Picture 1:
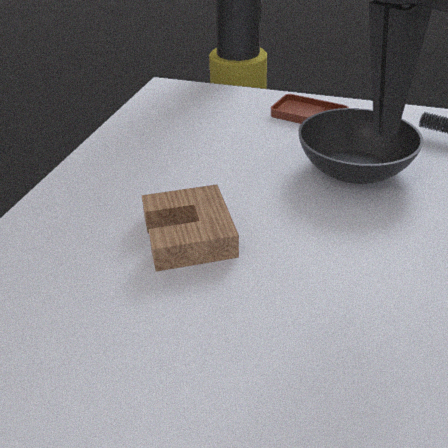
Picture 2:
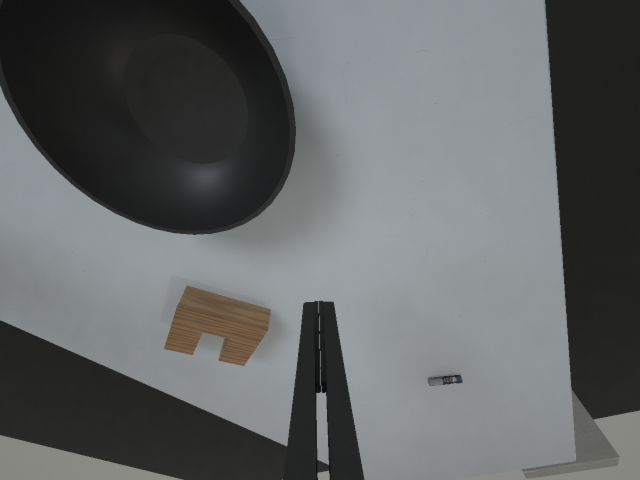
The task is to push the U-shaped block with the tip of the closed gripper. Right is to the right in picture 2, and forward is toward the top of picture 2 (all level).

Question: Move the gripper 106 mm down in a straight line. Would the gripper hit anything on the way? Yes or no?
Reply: Yes
